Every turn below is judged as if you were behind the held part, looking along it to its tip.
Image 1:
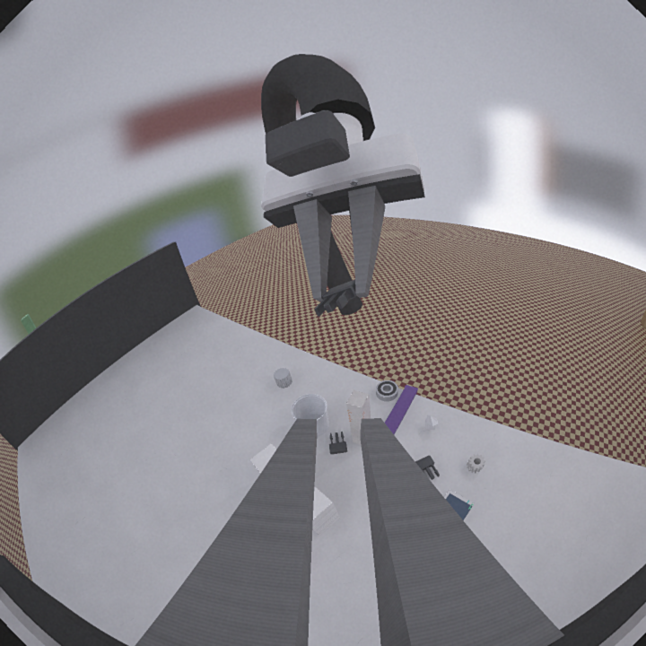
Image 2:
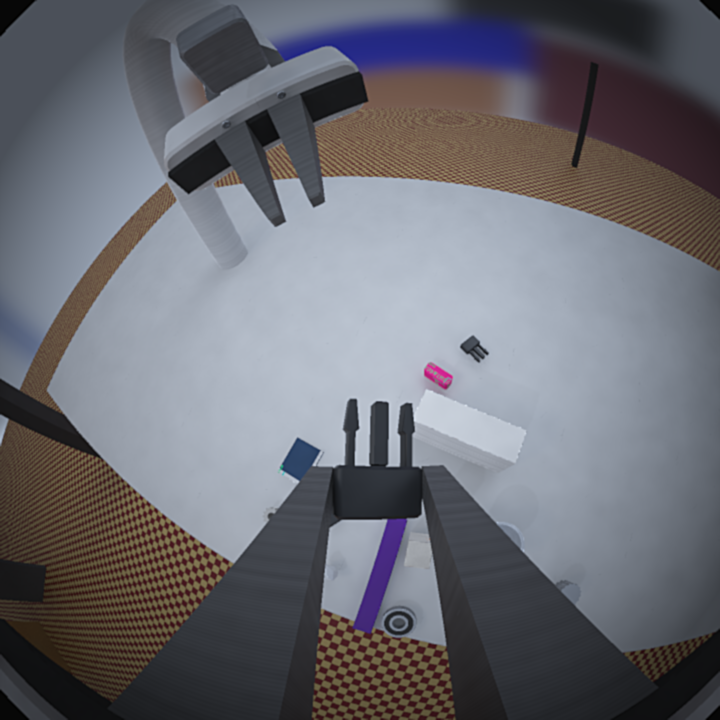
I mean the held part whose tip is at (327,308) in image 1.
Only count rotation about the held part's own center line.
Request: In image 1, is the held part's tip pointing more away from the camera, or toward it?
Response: Toward

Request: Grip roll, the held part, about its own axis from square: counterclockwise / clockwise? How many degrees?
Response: Clockwise, 13 degrees

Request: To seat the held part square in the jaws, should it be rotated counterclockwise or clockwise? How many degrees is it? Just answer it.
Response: Counterclockwise, 13 degrees
